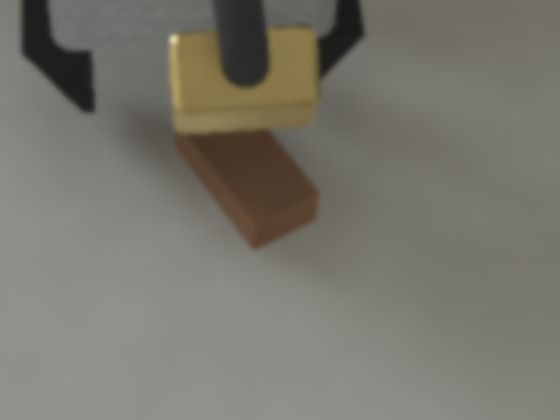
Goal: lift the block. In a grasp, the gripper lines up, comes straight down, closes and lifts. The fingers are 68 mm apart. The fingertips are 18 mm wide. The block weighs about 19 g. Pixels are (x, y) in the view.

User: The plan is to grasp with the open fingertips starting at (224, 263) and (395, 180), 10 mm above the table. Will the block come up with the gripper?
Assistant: Yes.
